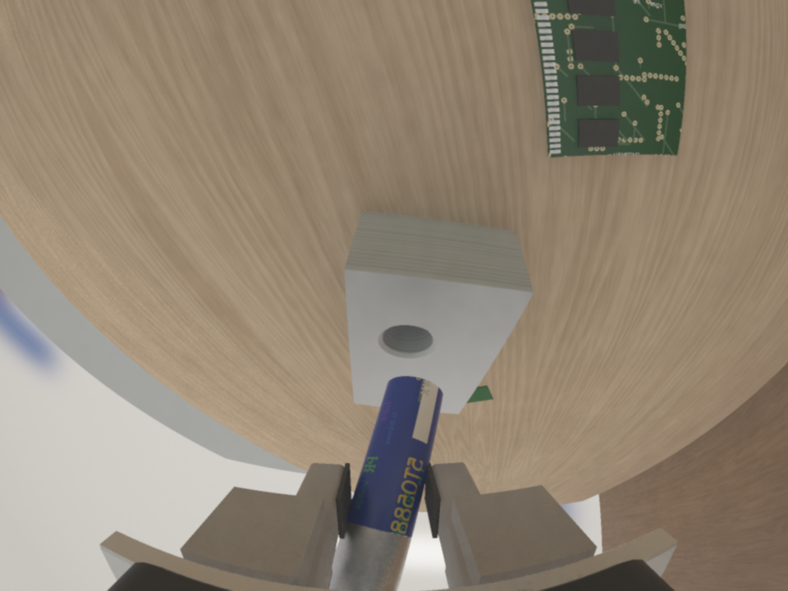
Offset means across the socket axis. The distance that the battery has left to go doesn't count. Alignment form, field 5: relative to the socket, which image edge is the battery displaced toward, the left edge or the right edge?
Right edge
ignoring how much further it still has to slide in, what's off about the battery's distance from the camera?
it's too close
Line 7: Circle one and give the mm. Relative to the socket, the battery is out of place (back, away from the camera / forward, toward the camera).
Forward, toward the camera, 4 mm
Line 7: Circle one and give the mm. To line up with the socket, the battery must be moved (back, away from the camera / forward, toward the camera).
Back, away from the camera, 4 mm
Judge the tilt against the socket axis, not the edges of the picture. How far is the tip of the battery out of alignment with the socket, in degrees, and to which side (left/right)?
9 degrees, right
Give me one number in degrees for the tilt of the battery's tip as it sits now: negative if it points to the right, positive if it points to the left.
-9°
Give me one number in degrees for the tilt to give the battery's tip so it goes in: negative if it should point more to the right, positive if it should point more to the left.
+9°
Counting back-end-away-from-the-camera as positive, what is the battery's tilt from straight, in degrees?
-2 degrees
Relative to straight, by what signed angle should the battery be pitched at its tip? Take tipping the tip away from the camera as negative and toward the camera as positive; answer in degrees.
+2°
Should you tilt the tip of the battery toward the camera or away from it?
toward
